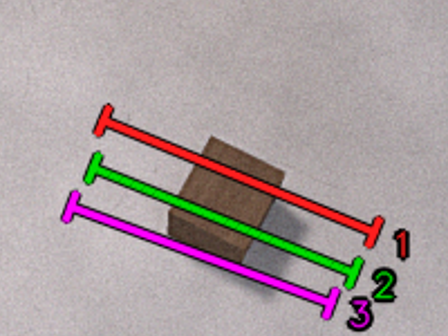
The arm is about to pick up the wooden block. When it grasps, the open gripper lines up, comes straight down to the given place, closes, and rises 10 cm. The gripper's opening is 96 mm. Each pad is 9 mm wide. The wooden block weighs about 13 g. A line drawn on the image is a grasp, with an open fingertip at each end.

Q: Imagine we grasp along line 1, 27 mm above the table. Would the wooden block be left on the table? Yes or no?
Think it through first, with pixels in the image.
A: Open fingertips: (103, 120) and (374, 232)
Way in: clear.
Between the pads: nothing. They close 3 mm short of it.
Answer: Yes
